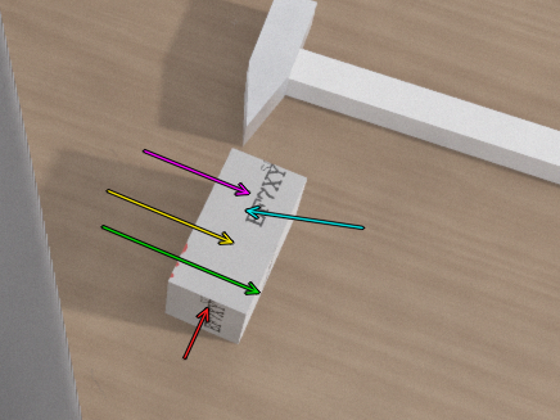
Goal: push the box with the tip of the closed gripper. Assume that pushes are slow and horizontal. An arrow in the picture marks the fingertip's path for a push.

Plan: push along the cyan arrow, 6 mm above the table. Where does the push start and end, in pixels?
From (362, 227) to (247, 210)

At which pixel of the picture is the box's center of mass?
(235, 246)

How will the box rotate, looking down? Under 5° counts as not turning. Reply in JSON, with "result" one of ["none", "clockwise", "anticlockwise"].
{"result": "anticlockwise"}
